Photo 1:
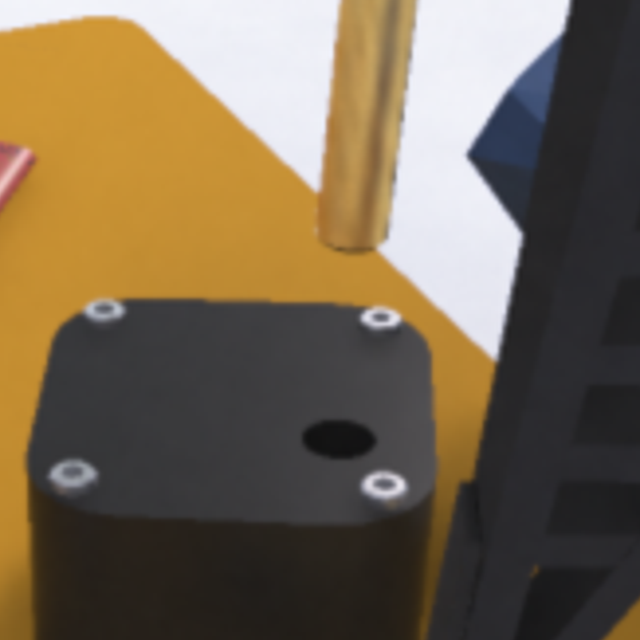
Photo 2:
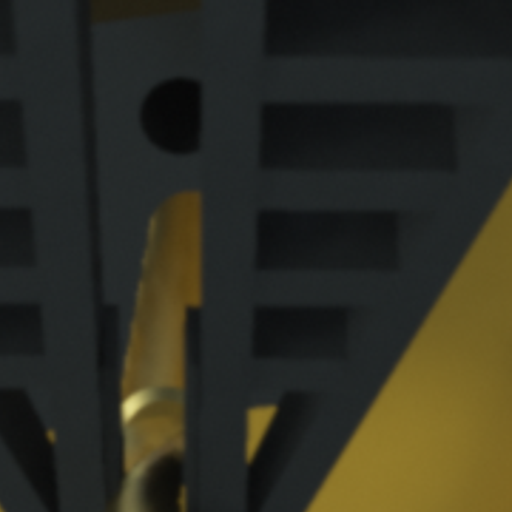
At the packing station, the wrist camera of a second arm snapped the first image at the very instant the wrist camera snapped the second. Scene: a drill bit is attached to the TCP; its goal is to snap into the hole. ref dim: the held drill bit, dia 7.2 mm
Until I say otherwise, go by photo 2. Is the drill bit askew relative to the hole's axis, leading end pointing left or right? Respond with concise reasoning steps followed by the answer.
Leading end at (193, 227)
30 mm back along its center line: (170, 396)
If it were straight, that would be at (187, 412)
The difference has a component of 16.9 px left
At about 13.99 px/mm, that's 16.9 / 13.99 = 1.2 mm
Its back end leans asin(1.2 / 30) = 2° that way, so its leading end points right
Answer: right
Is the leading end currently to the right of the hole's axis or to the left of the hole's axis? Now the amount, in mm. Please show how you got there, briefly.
Leading end at (193, 227), hole at (181, 116)
Gap along the axis ≈ 23.7 mm
Pushed straight in, it lands at (196, 115)
Its miss has a component of 15.8 px right
Scale that way ≈ 10.74 px/mm
Offset = 15.8 / 10.74 = 1.5 mm
Answer: right, 1.5 mm
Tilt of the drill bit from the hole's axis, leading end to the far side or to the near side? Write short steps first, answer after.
Leading end at (193, 227)
30 mm back along its center line: (170, 396)
If it were straight, that would be at (187, 412)
The difference has a component of 14.9 px to the near side
At about 12.03 px/mm, that's 14.9 / 12.03 = 1.2 mm
Its back end leans asin(1.2 / 30) = 2° that way, so its leading end points to the far side
Answer: far side
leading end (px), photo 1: (350, 240)
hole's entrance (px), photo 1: (338, 439)
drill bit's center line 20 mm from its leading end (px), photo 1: (374, 40)
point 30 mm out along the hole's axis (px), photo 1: (356, 174)
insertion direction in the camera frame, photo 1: [0.03, 0.80, 0.61]
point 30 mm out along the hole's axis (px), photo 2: (173, 262)
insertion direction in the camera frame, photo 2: [0.04, -0.53, 0.85]
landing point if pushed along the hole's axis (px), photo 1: (337, 446)
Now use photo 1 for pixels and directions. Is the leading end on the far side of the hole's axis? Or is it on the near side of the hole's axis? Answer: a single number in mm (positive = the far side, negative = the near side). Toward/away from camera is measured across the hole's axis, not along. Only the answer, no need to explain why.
-1.5
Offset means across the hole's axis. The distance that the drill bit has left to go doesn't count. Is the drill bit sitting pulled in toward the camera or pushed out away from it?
Pulled in toward the camera, 1.5 mm.
